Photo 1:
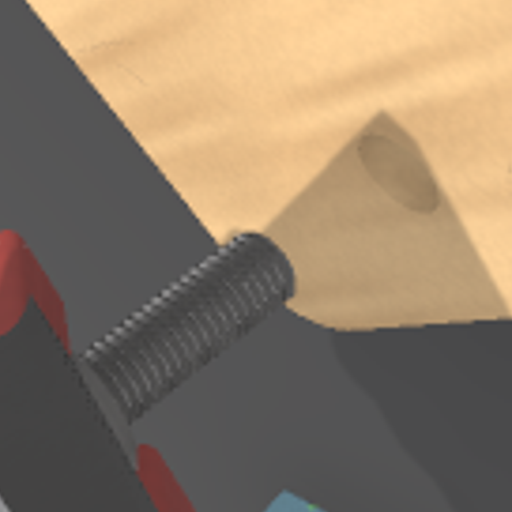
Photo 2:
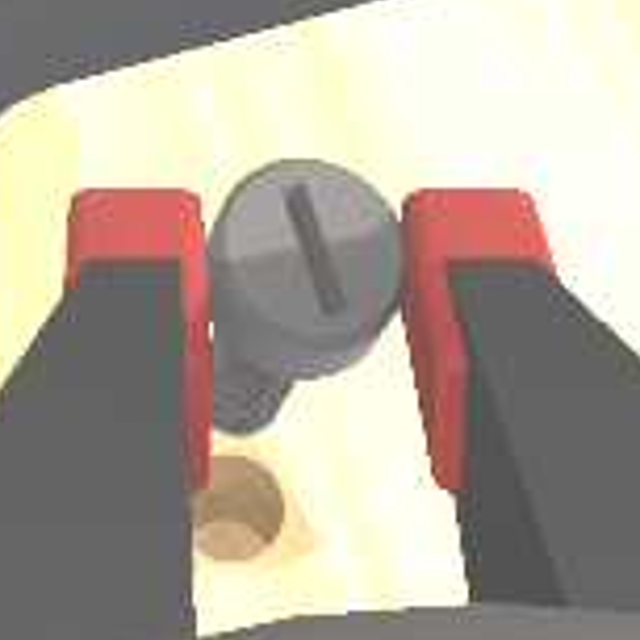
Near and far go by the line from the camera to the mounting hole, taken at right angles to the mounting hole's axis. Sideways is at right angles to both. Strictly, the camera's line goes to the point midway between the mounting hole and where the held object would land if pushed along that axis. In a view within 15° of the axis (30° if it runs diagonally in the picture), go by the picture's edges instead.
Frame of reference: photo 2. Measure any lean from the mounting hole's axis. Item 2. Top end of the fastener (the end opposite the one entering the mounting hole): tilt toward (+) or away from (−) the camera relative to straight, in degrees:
2°
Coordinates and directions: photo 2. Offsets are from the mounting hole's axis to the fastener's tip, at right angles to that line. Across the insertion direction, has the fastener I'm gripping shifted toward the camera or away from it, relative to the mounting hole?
It has shifted away from the camera.
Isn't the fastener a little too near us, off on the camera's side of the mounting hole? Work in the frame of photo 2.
No
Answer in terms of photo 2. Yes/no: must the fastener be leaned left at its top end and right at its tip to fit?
yes
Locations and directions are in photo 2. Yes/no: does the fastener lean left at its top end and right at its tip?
no
